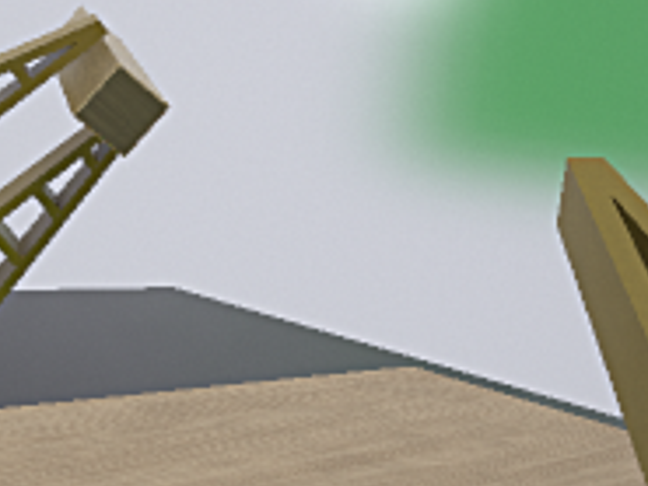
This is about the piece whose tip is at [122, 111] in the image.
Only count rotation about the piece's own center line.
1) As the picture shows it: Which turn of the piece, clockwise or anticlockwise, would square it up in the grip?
clockwise

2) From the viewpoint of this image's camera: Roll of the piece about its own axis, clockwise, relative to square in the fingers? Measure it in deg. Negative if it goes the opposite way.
-11

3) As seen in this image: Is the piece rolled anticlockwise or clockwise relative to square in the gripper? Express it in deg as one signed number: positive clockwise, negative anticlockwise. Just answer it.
-11

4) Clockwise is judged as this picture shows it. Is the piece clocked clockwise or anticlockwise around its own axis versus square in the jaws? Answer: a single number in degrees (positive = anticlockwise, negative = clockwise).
+11
